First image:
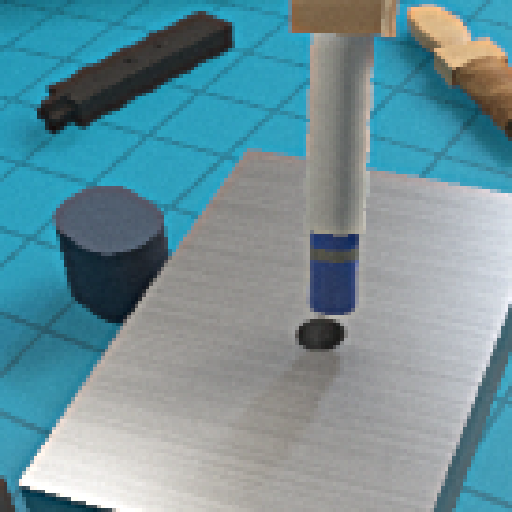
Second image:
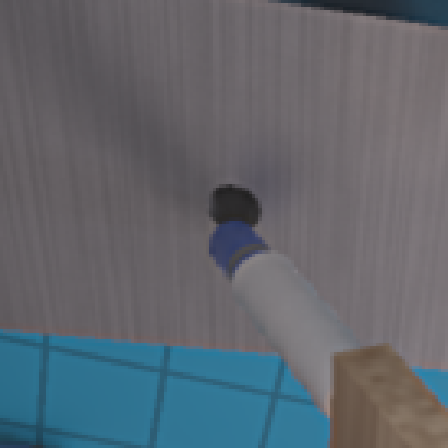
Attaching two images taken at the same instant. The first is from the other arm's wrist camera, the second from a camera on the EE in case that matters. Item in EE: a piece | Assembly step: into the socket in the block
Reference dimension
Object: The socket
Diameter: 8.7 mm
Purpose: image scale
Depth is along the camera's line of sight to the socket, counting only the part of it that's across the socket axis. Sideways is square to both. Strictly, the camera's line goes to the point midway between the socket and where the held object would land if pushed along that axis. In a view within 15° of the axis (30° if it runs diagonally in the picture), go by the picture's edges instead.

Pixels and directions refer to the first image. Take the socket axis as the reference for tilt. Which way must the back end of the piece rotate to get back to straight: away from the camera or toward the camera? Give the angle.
Toward the camera, 28°
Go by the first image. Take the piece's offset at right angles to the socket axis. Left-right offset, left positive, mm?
-2.2 mm
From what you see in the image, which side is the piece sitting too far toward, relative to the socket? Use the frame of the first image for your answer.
The right
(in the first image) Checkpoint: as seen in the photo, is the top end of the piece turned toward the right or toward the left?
right
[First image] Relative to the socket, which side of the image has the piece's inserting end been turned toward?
Left
